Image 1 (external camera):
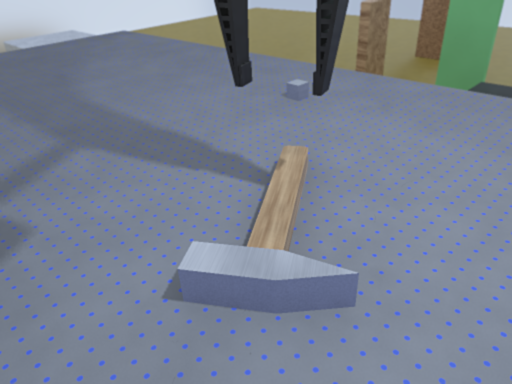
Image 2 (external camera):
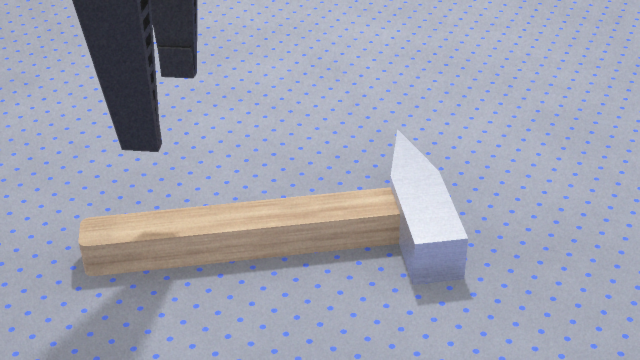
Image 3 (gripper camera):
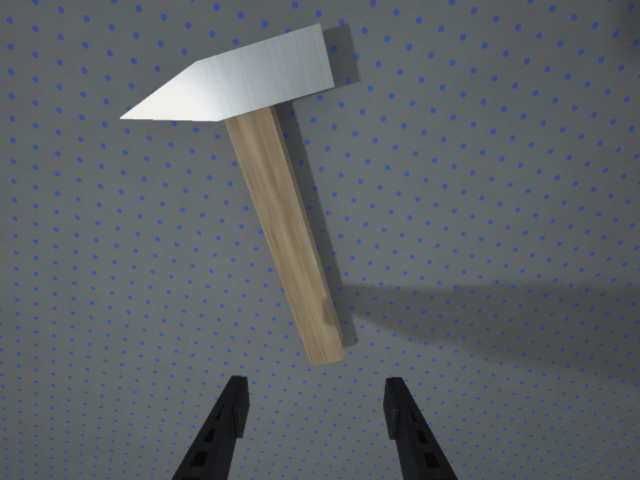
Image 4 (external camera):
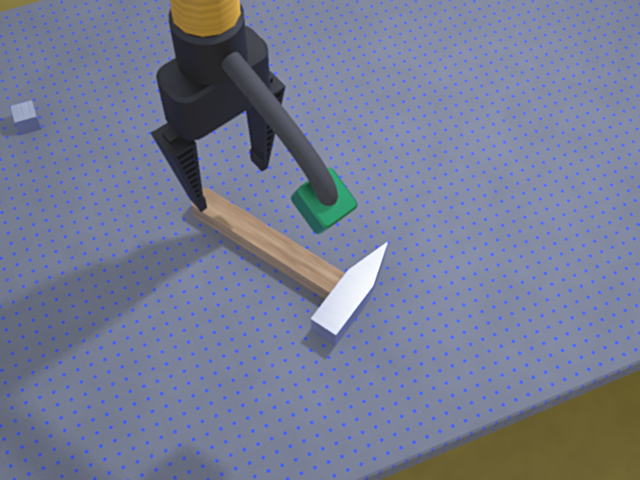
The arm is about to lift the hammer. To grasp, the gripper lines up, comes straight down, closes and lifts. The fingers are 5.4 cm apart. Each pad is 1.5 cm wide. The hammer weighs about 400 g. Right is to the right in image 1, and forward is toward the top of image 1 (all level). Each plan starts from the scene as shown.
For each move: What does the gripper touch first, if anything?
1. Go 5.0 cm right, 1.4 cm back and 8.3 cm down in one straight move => The hammer
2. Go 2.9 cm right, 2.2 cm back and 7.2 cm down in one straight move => The hammer
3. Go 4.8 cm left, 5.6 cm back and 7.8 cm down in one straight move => The hammer
